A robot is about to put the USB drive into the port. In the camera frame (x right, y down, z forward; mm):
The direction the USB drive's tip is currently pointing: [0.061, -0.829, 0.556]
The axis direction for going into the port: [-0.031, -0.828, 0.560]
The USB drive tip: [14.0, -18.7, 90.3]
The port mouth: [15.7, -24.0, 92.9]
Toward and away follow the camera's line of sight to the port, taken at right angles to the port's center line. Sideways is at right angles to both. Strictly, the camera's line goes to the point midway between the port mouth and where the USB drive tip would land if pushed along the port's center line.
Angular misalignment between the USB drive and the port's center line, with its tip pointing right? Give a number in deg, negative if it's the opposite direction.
5.2
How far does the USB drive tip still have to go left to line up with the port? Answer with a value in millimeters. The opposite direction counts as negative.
-2
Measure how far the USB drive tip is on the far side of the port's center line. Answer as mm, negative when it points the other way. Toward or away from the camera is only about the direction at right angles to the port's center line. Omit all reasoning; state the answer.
0
